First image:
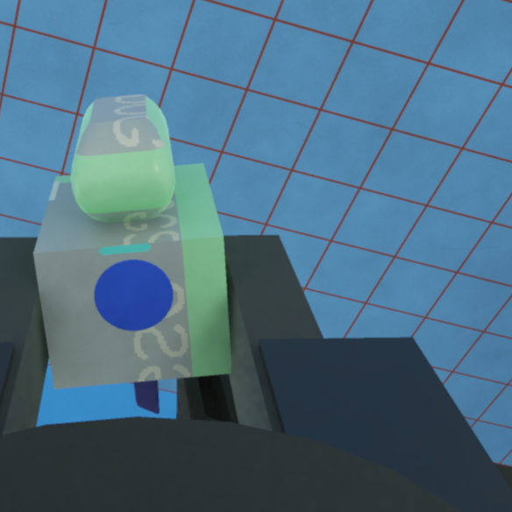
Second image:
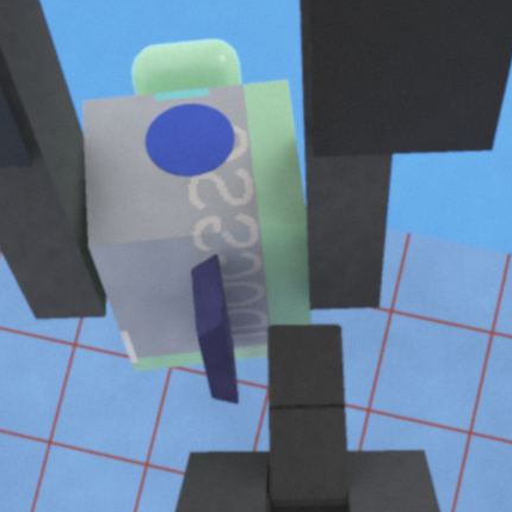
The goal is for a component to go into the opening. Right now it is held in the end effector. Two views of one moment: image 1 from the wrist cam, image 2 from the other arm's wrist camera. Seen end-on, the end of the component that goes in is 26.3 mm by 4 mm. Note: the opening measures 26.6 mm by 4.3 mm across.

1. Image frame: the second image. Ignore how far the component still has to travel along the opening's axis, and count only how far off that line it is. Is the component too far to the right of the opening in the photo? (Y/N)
N
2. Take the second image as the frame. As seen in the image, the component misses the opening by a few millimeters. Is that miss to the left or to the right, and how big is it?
To the left, 12 mm
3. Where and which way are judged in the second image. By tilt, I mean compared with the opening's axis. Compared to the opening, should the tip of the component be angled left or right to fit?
Left.
